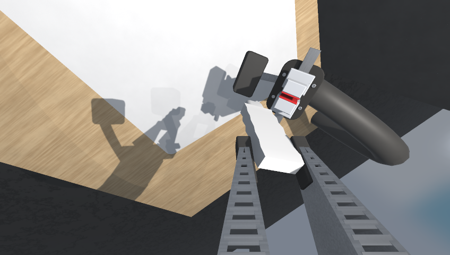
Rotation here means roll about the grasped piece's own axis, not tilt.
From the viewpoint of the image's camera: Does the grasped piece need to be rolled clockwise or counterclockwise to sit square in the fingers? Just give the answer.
Counterclockwise

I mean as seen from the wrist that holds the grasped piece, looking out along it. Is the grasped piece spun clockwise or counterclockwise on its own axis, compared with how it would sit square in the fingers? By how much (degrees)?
17° clockwise
